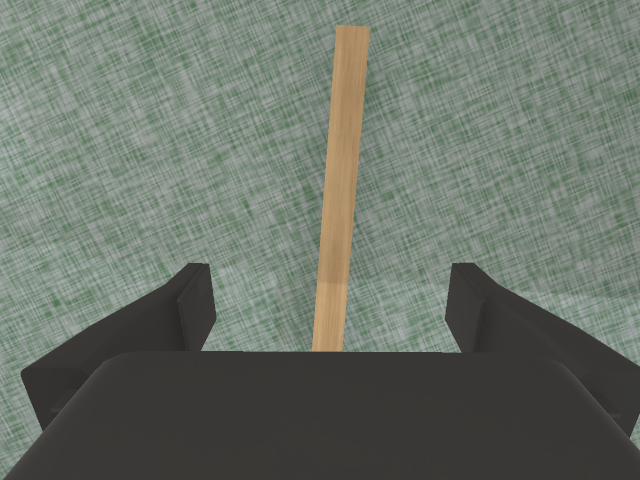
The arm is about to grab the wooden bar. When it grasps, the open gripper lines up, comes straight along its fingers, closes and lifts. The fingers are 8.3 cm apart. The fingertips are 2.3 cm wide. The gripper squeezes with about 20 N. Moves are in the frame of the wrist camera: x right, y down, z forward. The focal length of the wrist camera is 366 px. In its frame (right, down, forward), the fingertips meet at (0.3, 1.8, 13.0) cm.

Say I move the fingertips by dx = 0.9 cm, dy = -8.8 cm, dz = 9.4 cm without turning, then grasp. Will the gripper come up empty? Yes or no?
Yes

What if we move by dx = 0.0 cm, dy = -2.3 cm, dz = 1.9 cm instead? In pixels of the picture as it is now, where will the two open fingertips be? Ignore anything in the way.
(226, 230) and (431, 229)
